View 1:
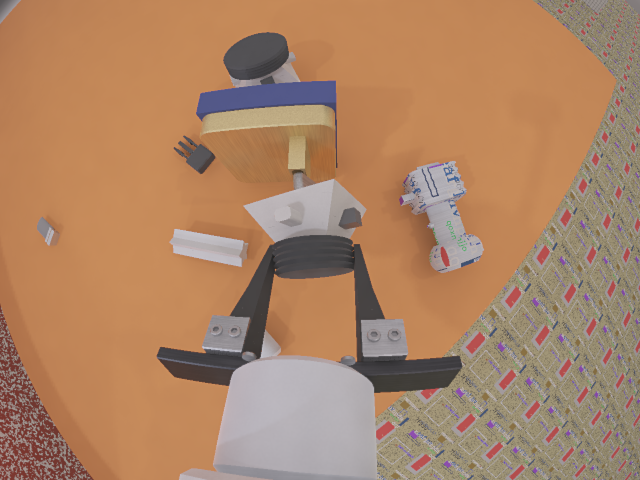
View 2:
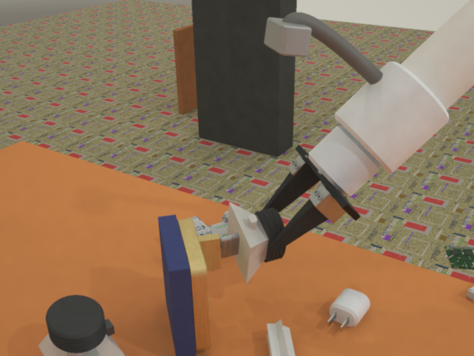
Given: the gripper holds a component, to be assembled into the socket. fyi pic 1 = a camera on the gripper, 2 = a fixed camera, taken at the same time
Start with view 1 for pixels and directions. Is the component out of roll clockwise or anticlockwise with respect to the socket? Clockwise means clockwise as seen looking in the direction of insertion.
anticlockwise
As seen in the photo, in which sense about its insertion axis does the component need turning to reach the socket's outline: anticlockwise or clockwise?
clockwise
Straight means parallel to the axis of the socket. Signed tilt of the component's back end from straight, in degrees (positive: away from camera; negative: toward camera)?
-4°
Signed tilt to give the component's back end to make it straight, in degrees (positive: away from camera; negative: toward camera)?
+4°
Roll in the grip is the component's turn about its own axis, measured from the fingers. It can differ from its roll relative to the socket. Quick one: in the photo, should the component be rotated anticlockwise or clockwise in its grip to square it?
It should be rotated clockwise in its grip.
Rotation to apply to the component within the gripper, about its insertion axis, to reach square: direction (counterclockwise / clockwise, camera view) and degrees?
clockwise, 21°
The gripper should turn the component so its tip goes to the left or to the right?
So the tip goes to the right.
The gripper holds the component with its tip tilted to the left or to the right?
The tip is tilted to the left.
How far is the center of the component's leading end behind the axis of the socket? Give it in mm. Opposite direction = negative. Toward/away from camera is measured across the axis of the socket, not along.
-0.6
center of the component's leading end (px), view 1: (307, 181)
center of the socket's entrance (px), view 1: (299, 179)
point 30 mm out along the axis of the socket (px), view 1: (298, 226)
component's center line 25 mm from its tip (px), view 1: (311, 219)
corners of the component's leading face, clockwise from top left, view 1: (291, 174), (300, 171), (320, 186), (312, 189)
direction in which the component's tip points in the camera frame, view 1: [-0.11, -0.97, 0.22]
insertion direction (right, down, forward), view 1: [0.01, -0.99, 0.16]
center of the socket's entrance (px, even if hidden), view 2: (219, 251)
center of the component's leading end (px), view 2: (220, 248)
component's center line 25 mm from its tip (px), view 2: (245, 241)
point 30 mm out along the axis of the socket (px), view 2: (251, 246)
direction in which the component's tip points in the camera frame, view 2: [-0.94, 0.22, -0.27]
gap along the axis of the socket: 1.4 mm
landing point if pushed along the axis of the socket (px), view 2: (218, 248)
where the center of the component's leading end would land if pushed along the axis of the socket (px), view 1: (307, 178)
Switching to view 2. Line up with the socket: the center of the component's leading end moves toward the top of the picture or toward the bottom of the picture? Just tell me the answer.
down
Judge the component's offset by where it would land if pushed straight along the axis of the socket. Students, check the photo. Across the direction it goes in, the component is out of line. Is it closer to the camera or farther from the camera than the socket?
Farther
